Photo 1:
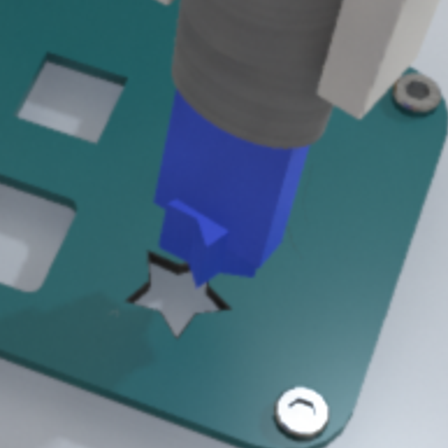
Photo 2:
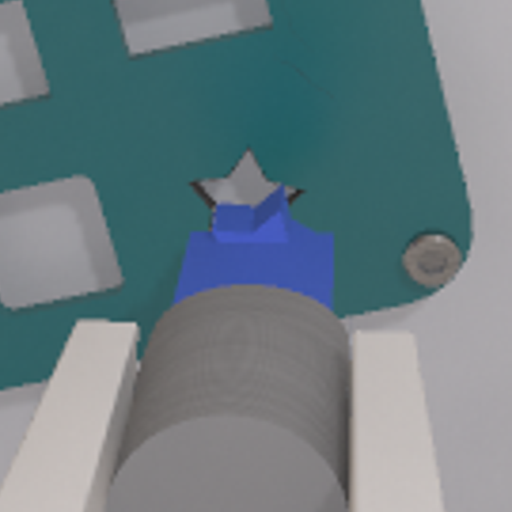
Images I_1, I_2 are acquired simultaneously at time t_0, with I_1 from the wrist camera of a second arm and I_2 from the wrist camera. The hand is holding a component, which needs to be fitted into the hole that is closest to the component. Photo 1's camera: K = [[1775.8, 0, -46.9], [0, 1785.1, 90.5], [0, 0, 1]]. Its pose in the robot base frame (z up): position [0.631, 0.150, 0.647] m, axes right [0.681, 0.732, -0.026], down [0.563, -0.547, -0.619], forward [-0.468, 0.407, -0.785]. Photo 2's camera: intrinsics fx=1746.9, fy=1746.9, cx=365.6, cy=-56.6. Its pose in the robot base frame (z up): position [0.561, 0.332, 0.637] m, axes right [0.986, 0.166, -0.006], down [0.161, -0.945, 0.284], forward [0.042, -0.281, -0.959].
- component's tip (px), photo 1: (209, 251)
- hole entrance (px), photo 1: (178, 290)
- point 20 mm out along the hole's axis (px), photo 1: (191, 198)
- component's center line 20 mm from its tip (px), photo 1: (236, 143)
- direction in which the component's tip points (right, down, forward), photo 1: [-0.04, 0.67, 0.75]
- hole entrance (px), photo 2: (245, 204)
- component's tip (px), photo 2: (264, 234)
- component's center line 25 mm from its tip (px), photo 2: (252, 331)
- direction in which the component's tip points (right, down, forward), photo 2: [-0.01, -0.20, 0.98]
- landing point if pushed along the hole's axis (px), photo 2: (270, 194)
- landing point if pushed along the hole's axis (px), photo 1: (202, 295)
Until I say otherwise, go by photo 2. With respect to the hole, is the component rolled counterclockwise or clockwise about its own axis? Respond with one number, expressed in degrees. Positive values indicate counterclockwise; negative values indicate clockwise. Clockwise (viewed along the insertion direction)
-15
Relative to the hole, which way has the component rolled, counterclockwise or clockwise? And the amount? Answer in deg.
15° clockwise
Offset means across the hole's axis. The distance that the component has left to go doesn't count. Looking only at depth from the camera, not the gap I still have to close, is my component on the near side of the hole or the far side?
It's on the near side.
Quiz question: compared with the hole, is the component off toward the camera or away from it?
Toward it
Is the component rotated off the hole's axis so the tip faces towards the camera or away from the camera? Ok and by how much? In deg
5° away
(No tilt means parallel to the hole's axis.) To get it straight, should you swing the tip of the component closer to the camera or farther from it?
closer
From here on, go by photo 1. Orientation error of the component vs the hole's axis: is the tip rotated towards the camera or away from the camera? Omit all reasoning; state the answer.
towards
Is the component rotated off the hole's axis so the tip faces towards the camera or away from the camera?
towards
